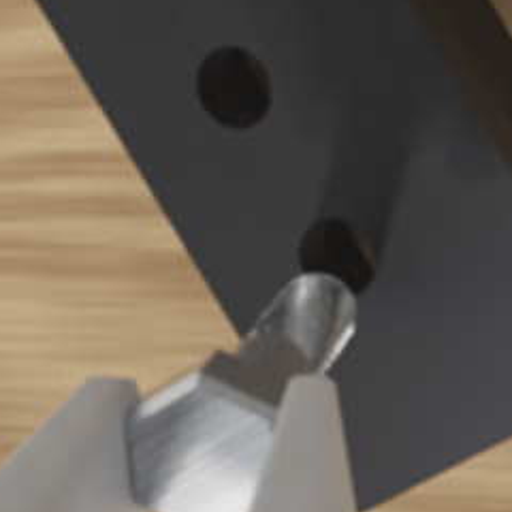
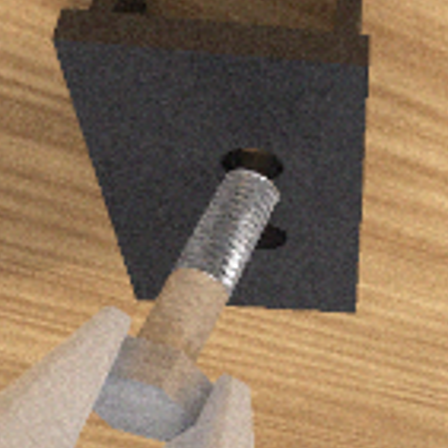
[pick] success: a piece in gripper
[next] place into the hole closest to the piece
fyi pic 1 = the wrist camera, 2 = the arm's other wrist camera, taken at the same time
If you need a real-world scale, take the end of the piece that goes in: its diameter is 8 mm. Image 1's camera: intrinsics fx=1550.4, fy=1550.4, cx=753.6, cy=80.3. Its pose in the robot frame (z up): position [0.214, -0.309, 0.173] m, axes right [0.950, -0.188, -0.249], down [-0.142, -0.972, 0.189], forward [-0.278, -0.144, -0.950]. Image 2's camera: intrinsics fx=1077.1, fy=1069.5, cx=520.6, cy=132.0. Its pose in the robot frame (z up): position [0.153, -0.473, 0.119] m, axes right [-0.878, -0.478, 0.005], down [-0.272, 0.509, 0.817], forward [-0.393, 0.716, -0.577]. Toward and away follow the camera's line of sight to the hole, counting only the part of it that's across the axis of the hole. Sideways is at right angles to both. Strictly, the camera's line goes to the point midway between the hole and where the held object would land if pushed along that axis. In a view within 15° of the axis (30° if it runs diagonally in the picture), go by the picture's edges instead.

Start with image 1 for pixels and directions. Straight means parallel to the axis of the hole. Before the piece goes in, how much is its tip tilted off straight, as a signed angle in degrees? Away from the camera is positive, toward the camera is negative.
+13°

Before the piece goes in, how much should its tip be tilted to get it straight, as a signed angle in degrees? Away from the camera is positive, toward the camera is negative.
-13°

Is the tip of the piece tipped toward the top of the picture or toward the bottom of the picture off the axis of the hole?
up

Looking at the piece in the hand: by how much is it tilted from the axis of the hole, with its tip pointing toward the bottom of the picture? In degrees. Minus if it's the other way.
-8
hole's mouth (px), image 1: [336, 259]
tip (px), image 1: [318, 309]
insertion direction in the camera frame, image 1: [0.25, -0.19, 0.95]
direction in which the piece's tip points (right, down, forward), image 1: [-0.02, -0.19, 0.98]
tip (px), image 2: [251, 187]
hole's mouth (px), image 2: [252, 165]
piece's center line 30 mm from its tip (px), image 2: [155, 370]
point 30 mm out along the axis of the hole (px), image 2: [219, 361]
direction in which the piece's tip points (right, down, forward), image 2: [0.21, -0.69, 0.69]
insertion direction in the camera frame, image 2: [-0.01, -0.82, 0.58]
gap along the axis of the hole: 5.8 mm
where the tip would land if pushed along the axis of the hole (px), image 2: [257, 152]
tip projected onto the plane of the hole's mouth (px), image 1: [347, 291]

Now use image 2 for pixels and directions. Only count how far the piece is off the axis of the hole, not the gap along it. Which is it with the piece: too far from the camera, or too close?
Too close to the camera, 3.5 mm.

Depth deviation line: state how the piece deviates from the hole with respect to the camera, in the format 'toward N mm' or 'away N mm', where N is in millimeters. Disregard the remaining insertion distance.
toward 3.5 mm
